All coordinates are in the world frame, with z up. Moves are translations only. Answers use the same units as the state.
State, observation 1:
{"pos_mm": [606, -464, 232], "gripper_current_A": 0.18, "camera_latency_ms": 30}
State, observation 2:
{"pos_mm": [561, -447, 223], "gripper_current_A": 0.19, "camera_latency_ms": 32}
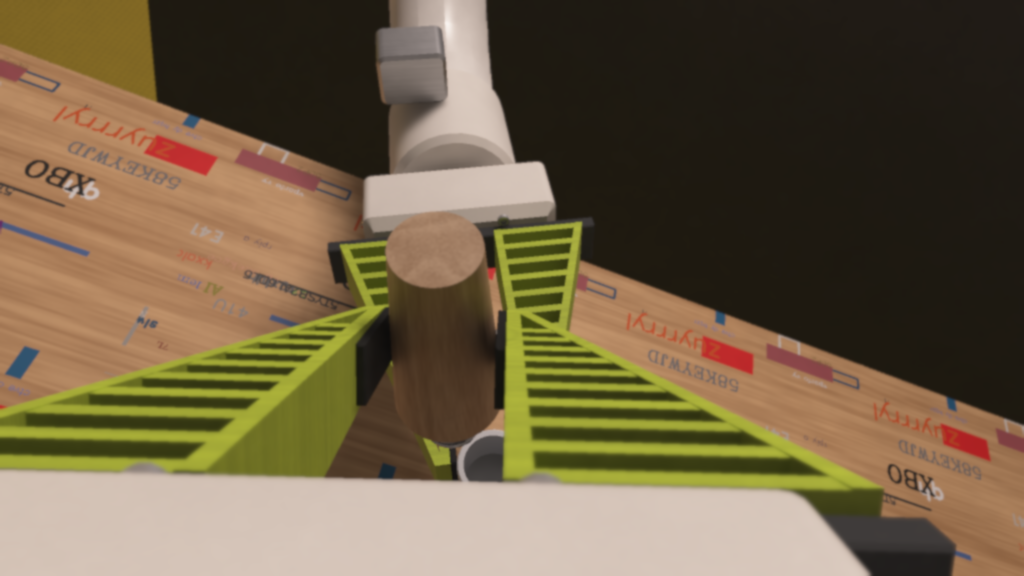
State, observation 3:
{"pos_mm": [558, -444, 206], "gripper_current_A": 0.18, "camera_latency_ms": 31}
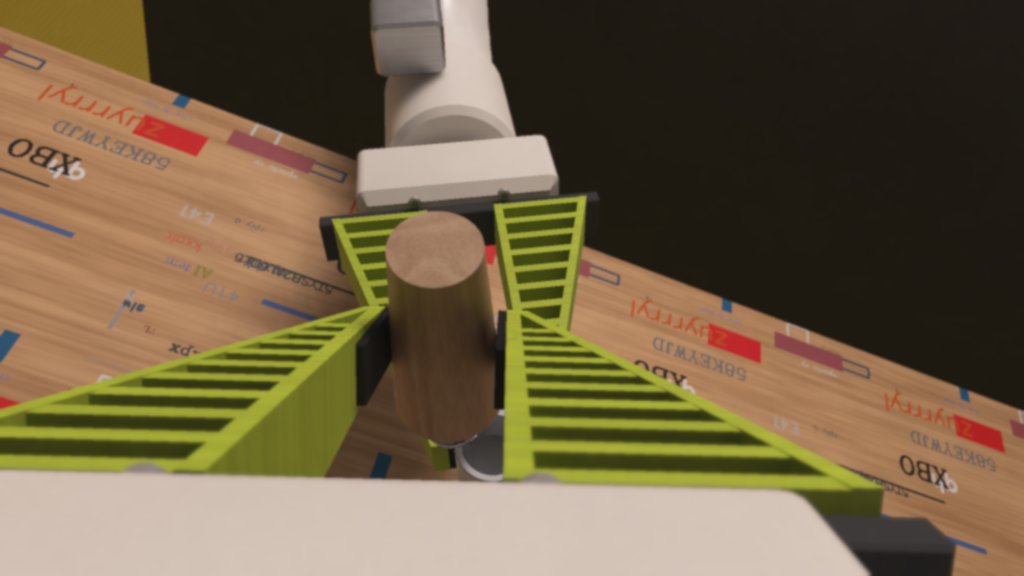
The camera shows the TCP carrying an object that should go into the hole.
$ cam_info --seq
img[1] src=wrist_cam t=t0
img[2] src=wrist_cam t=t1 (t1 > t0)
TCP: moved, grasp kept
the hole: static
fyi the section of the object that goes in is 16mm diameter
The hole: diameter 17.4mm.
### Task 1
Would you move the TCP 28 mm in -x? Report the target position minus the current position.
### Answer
[-28, 0, 0]
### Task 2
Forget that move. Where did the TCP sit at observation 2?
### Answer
[561, -447, 223]
